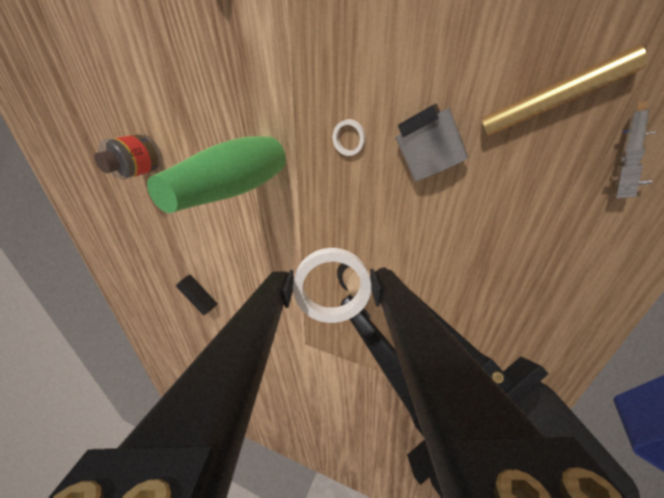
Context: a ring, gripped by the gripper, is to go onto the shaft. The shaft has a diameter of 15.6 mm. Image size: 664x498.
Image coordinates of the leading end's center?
(331, 282)
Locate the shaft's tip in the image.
(362, 285)
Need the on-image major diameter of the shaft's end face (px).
30
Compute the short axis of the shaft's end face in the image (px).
30
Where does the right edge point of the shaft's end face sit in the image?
(378, 285)
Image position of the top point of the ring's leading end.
(332, 247)
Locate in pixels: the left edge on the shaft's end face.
(347, 285)
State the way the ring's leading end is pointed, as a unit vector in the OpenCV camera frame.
[-0.05, -0.35, 0.94]
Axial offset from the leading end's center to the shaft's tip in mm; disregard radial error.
Hard to tell from nearly end-on: roughly 28 to 44 mm. A side view would help.
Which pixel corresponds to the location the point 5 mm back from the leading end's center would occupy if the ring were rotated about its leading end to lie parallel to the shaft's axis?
(331, 284)
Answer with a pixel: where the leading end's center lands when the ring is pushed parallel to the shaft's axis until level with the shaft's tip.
(331, 277)
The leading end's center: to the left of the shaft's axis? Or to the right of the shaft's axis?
Left
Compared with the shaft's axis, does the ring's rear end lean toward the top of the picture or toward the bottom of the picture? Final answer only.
Down
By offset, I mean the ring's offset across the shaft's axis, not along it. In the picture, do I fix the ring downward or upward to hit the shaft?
Fix it downward in the picture.
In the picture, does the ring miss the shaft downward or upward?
It misses upward in the picture.
